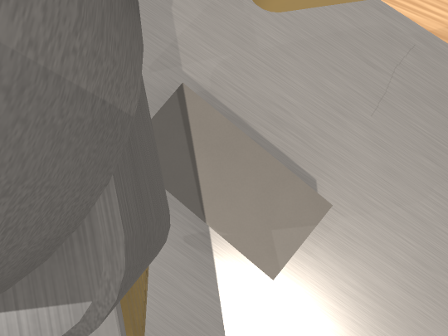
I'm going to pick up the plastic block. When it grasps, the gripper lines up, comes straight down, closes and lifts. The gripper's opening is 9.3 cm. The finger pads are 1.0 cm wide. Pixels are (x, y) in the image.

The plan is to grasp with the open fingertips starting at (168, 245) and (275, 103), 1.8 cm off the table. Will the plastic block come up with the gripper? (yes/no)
yes
